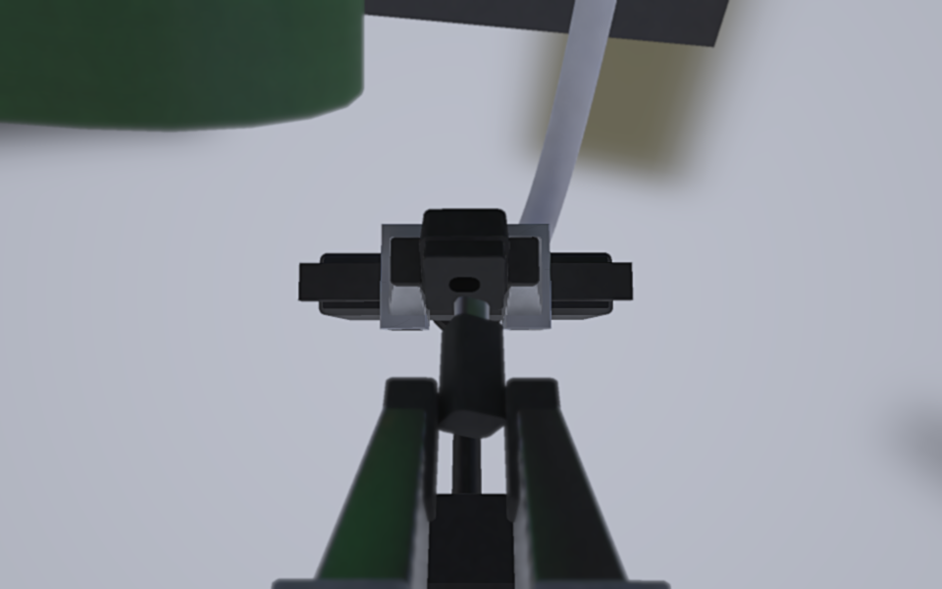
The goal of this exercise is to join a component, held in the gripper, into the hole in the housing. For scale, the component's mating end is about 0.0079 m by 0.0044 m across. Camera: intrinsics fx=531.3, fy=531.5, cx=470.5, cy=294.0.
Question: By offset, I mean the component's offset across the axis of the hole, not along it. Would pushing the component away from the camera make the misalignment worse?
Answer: No
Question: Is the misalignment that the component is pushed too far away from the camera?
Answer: No
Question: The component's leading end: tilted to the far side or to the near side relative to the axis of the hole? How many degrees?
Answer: Near side, 14°
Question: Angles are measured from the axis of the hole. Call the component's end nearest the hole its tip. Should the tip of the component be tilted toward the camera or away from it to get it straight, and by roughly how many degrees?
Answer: Away from the camera, 14°
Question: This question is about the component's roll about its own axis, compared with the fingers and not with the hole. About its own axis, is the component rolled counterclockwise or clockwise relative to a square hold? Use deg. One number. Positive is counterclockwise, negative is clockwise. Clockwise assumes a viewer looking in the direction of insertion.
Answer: -26
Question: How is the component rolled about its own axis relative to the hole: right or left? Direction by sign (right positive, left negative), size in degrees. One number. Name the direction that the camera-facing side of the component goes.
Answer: 26
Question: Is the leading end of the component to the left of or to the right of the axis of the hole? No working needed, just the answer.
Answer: Right
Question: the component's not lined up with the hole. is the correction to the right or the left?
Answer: to the left
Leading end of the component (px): (472, 304)
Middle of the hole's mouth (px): (464, 284)
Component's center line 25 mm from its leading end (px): (471, 409)
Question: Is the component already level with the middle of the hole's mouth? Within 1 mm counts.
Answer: No
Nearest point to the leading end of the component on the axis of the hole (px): (463, 356)
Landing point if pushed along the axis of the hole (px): (471, 235)
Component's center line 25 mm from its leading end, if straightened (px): (472, 390)
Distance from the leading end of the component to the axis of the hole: 16.4 mm
